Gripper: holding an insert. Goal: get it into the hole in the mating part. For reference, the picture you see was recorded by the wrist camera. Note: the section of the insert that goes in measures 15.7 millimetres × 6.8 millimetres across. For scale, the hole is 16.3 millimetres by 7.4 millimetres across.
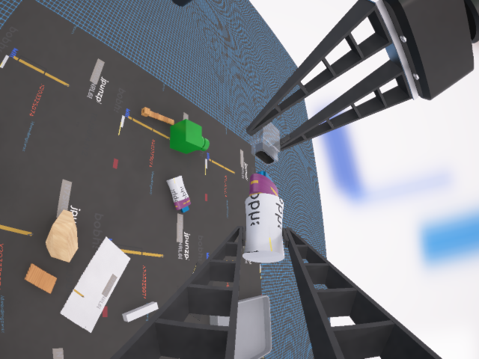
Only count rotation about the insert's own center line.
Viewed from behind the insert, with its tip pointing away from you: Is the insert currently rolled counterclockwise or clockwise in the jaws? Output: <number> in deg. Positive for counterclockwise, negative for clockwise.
+28

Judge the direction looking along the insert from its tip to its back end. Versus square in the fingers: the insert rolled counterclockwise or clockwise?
Clockwise

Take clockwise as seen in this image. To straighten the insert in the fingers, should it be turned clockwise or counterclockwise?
Clockwise
